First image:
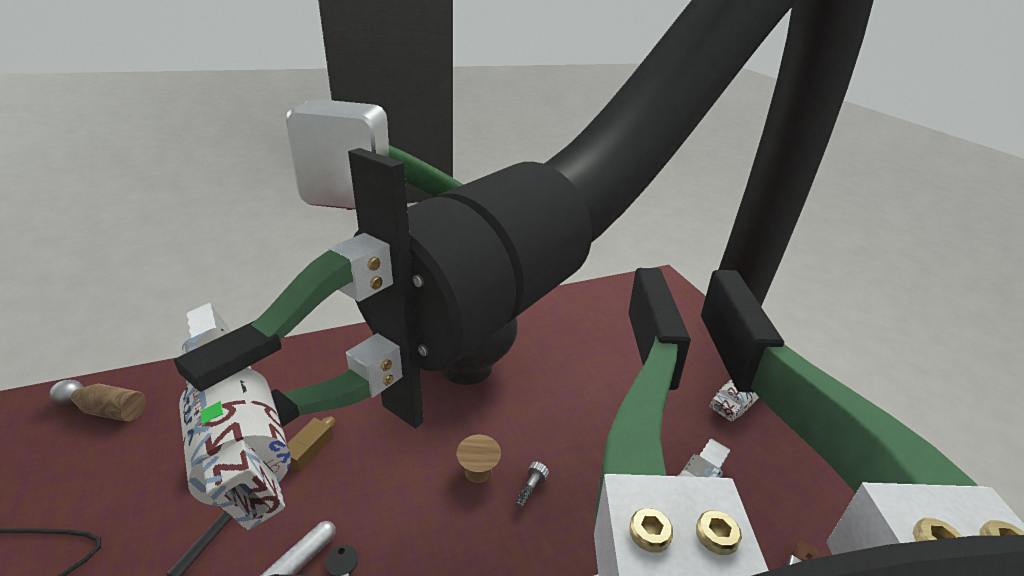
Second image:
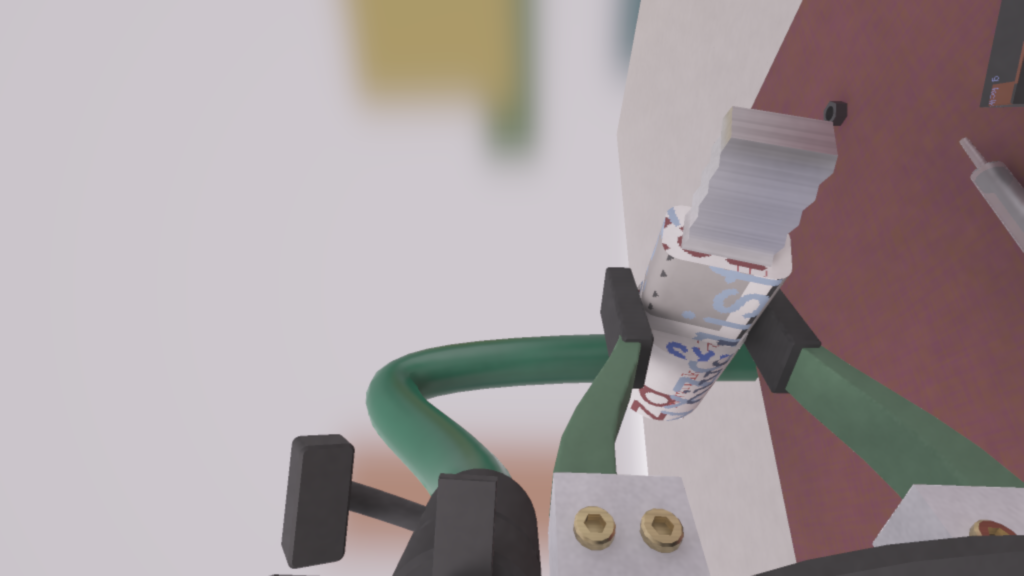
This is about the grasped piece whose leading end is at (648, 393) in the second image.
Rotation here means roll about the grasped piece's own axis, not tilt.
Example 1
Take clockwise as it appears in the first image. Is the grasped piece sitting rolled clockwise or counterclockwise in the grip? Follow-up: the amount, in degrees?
14.0° counterclockwise
